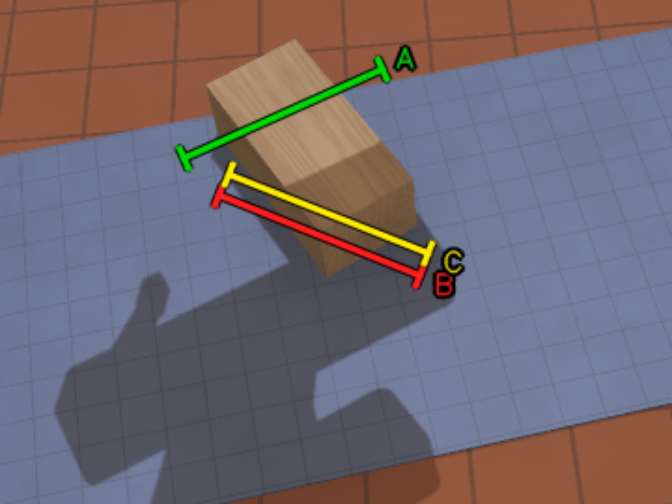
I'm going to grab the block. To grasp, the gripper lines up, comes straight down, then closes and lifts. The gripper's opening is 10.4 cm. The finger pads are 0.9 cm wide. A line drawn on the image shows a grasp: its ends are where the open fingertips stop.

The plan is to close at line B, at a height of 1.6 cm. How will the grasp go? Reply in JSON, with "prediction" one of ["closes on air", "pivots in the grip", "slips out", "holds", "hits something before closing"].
{"prediction": "slips out"}
